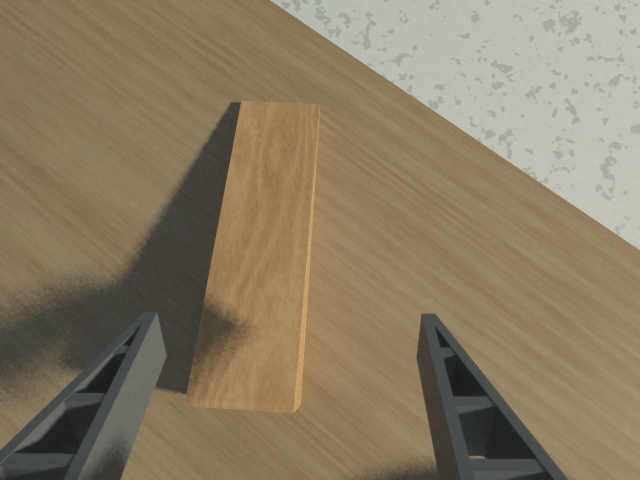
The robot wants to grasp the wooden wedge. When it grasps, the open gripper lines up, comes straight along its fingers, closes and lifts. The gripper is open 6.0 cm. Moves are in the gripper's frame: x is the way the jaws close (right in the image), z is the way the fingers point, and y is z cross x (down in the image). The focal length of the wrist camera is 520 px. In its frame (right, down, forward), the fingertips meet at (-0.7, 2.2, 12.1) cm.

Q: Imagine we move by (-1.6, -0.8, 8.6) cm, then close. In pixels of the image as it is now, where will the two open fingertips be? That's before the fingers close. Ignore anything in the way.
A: (180, 159) and (343, 159)

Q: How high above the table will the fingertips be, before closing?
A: 0.8 cm

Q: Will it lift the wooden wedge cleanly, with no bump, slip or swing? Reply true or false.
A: true
